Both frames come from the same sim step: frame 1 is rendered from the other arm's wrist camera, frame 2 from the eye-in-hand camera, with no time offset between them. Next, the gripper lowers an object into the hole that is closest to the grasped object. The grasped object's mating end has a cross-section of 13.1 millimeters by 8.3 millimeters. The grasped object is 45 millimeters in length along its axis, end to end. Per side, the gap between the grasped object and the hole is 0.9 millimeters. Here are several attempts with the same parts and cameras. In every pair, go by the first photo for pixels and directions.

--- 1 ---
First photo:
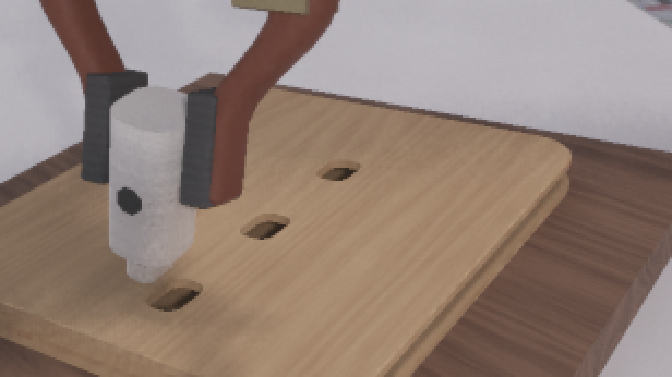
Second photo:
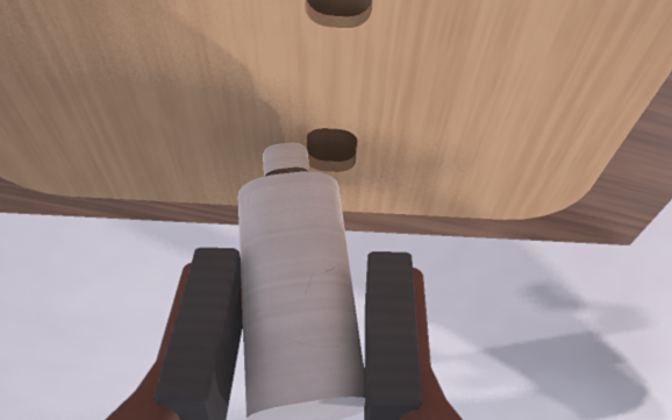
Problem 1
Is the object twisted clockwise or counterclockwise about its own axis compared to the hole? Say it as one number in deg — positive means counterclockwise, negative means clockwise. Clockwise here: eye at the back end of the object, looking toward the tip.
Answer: +2

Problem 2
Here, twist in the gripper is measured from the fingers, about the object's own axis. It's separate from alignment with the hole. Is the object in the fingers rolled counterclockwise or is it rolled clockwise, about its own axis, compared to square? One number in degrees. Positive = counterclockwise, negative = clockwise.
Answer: 0

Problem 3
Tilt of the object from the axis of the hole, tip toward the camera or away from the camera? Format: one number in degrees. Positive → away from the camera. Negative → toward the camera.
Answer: +9
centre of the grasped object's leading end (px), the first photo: [150, 267]
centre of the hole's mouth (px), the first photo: [174, 294]

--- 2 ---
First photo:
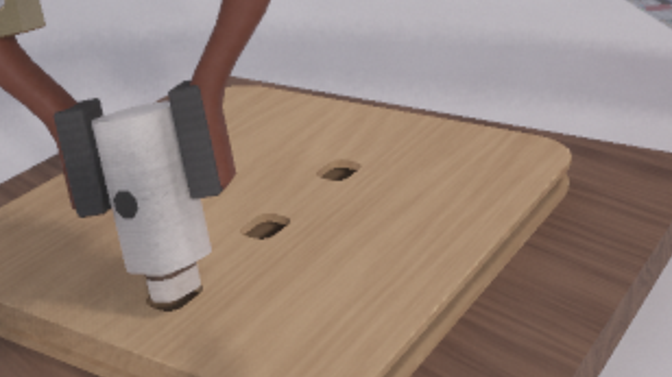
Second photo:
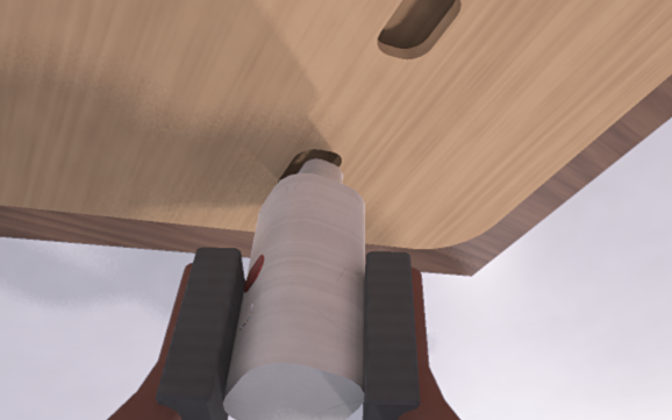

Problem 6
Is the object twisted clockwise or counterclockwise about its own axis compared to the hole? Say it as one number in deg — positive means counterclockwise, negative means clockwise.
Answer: -1

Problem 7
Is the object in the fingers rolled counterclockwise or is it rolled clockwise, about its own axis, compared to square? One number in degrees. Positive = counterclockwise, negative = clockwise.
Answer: -27

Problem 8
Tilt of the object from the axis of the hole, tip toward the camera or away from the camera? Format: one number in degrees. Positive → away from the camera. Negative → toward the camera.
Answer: -14
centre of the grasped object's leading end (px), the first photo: [176, 292]
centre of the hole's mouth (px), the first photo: [174, 294]

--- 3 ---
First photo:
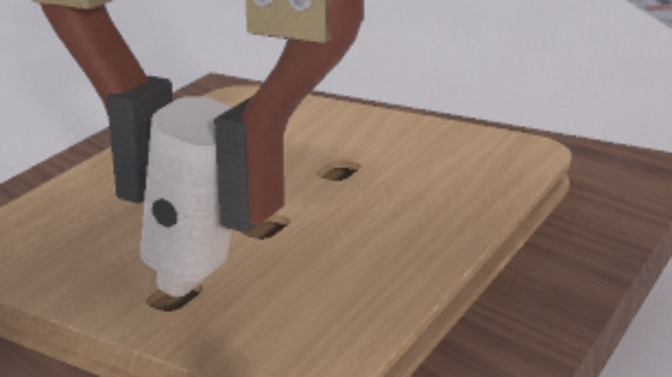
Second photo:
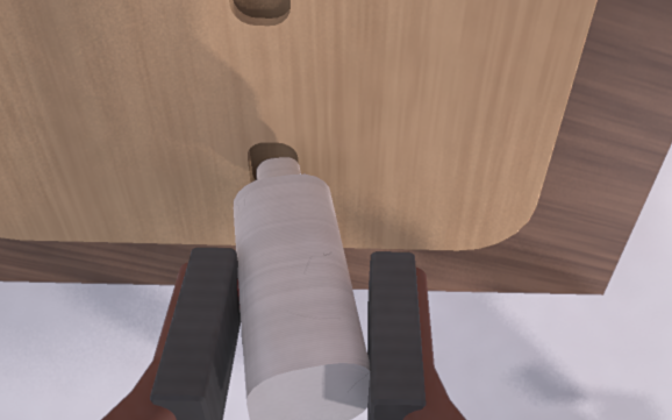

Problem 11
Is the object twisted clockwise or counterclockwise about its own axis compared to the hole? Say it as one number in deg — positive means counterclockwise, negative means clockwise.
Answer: 0

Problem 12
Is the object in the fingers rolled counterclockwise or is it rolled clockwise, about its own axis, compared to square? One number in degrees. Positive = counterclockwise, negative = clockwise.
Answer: 0

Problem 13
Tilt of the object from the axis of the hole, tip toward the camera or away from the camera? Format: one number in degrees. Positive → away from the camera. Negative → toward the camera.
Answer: +9
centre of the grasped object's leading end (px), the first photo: [181, 280]
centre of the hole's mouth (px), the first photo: [174, 294]

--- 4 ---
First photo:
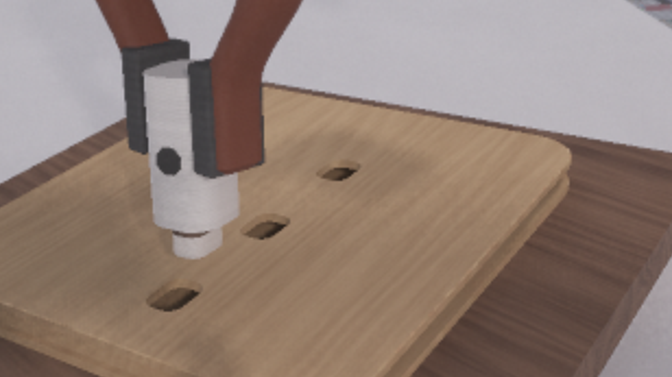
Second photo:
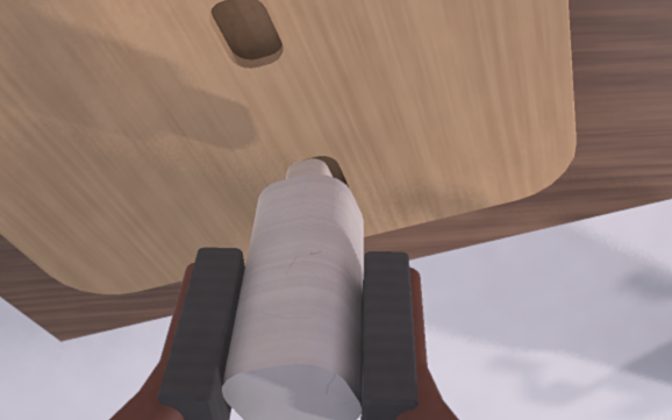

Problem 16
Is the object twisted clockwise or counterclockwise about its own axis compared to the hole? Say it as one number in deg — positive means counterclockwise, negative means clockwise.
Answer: +2

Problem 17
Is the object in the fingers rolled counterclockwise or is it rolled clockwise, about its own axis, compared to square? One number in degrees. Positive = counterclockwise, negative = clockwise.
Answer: +20

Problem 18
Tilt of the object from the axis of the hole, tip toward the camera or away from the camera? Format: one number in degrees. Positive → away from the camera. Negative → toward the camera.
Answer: -7
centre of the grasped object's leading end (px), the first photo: [198, 248]
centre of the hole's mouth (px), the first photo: [174, 294]

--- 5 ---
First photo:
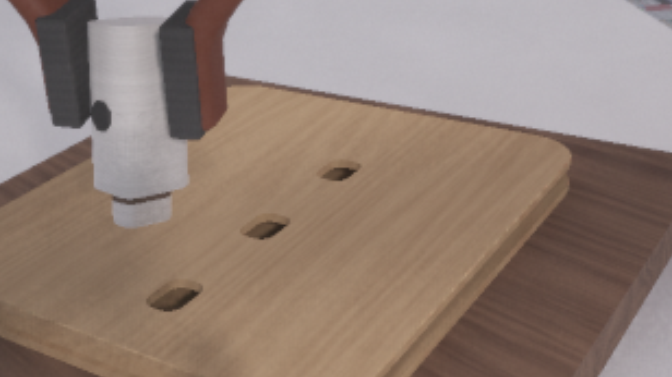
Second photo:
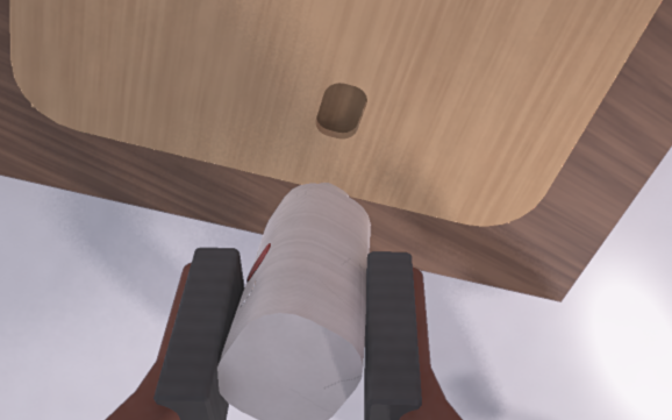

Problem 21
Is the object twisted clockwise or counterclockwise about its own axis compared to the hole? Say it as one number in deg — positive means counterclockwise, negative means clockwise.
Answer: -15

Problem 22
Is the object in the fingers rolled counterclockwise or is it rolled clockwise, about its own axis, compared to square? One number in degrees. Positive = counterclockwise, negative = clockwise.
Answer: -31

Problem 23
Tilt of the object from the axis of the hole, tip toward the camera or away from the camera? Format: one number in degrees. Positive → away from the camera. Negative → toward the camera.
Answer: -11
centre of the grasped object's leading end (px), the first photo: [142, 220]
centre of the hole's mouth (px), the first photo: [174, 294]

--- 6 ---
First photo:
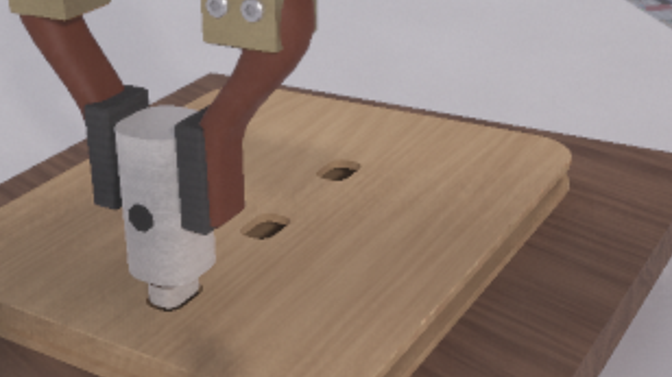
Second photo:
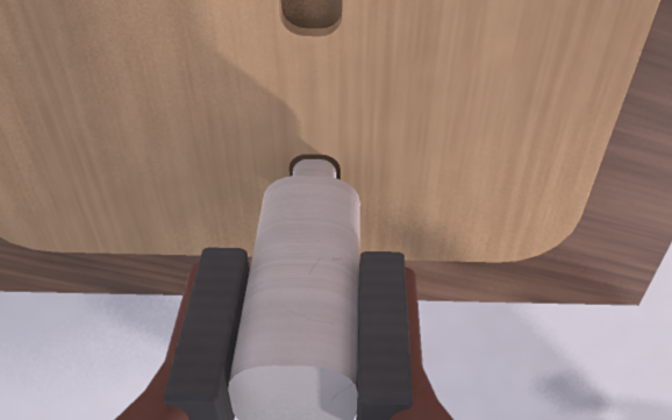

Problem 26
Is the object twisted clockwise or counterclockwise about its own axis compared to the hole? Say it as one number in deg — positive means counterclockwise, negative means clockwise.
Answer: 0

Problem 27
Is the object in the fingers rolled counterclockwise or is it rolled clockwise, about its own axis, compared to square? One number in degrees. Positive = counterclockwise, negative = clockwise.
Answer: 0

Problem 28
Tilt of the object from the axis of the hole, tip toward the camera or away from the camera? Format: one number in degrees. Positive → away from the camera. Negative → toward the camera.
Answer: 0
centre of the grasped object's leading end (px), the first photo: [174, 294]
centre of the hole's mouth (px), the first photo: [174, 294]
